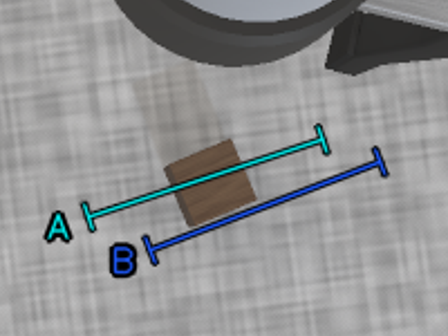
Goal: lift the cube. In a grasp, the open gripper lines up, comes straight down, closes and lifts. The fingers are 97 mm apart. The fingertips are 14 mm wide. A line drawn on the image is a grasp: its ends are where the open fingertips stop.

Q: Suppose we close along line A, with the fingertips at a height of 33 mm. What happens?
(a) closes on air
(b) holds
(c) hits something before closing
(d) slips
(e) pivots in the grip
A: a
